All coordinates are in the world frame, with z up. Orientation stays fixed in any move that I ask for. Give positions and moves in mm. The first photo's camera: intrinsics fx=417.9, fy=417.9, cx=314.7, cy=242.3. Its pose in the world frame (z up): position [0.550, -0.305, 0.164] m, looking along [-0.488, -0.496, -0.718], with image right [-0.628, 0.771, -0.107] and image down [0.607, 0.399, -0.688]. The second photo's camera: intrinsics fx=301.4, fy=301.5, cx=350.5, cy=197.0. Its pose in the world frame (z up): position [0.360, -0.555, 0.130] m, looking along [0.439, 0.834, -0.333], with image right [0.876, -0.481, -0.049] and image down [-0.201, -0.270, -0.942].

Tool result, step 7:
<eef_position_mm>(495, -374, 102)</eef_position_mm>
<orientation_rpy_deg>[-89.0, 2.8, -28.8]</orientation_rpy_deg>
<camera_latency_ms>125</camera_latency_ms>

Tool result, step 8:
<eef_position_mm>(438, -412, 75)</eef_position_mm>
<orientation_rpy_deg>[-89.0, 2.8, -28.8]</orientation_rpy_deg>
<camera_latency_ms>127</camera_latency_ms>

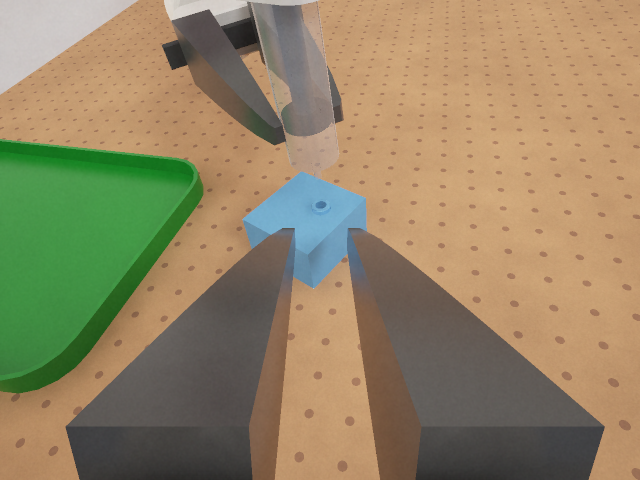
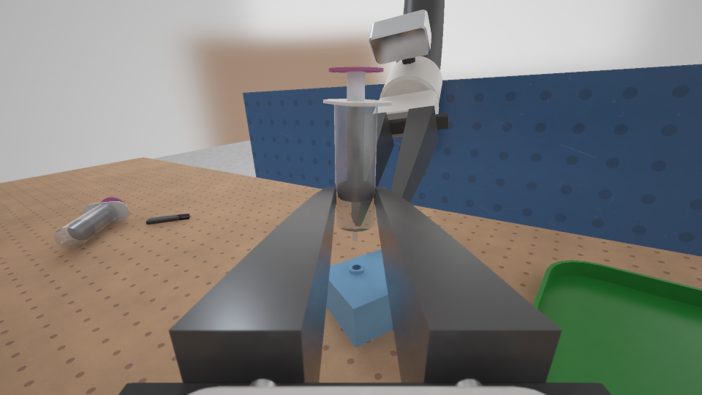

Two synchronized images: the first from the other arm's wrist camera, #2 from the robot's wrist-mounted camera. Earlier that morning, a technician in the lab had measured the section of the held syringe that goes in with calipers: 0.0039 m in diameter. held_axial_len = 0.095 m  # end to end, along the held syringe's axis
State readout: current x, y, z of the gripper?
(438, -412, 75)

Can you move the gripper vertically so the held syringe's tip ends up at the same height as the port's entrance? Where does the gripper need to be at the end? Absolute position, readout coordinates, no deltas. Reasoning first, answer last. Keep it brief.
Now at (438, -412, 75)
Move by (0, 0, -18)
x: 438 + 0 = 438
y: -412 + 0 = -412
z: 75 - 18 = 57
Answer: (438, -412, 57)

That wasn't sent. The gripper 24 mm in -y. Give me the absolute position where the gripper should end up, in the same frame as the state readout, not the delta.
(438, -436, 75)
